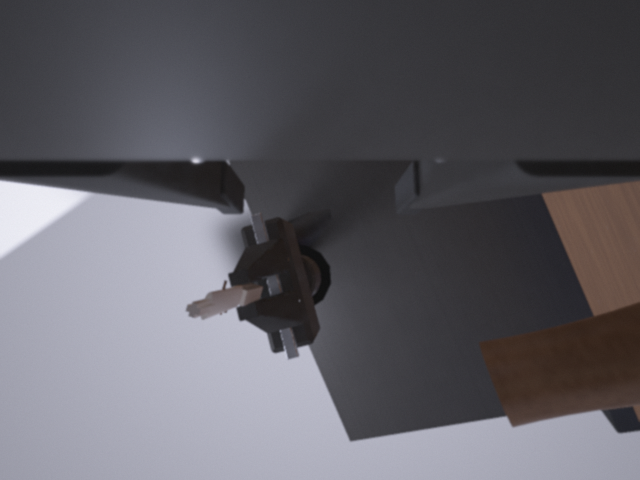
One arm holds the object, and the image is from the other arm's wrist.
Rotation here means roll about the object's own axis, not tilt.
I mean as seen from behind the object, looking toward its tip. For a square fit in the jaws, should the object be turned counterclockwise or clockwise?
Clockwise
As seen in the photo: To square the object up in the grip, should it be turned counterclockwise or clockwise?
Counterclockwise
